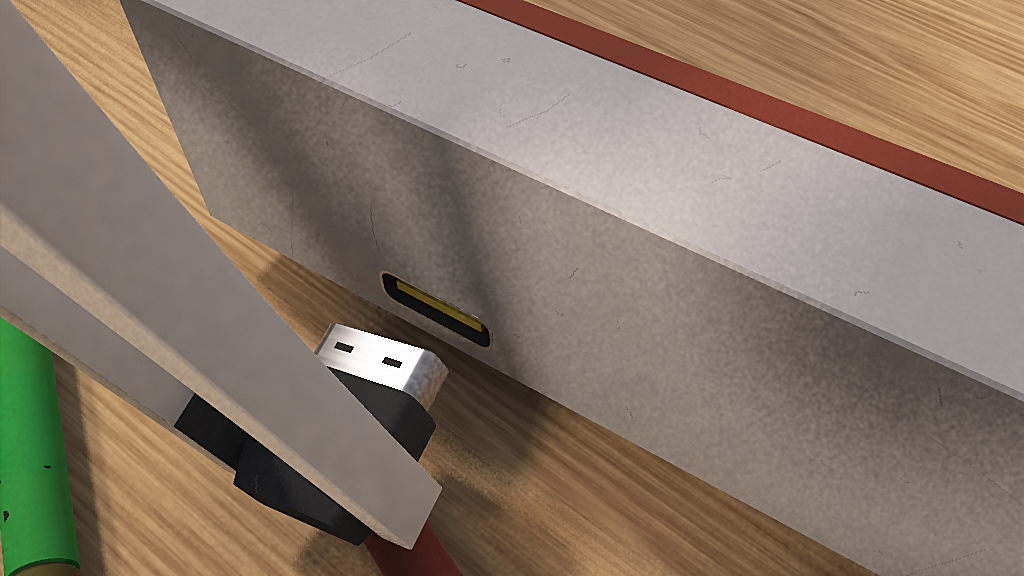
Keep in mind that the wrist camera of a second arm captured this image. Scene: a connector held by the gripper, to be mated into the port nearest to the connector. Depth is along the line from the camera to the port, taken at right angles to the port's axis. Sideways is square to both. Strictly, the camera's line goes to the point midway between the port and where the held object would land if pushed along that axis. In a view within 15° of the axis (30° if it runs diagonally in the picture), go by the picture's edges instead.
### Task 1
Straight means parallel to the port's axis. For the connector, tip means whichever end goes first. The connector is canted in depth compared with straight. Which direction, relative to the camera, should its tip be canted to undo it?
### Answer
Away from the camera
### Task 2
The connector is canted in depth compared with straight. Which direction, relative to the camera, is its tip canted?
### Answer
Toward the camera
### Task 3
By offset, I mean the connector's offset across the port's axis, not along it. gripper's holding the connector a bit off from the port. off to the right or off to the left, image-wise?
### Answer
to the left
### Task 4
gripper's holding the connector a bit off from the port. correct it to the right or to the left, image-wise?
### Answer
to the right
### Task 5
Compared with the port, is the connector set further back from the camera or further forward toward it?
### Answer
Further forward
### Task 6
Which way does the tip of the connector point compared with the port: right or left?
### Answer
Left
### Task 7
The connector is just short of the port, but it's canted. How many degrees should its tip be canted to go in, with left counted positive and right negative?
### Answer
-9.8°
